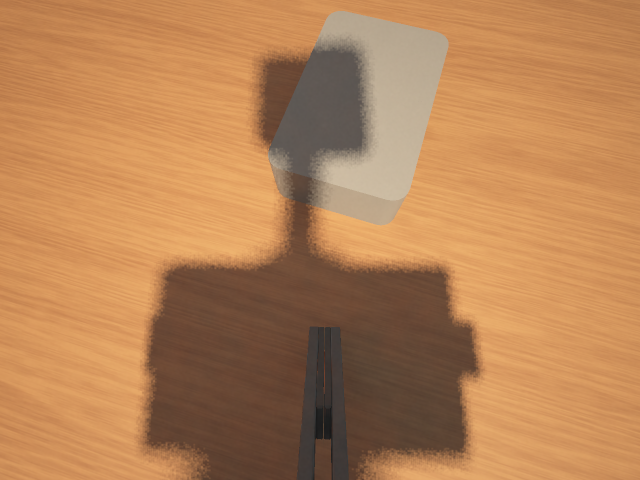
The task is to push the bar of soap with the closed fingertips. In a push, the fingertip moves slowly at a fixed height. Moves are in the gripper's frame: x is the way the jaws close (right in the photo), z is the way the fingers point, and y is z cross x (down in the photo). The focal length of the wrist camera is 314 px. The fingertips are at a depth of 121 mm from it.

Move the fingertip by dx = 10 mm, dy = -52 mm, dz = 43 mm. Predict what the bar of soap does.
It slides along with almost no turn.
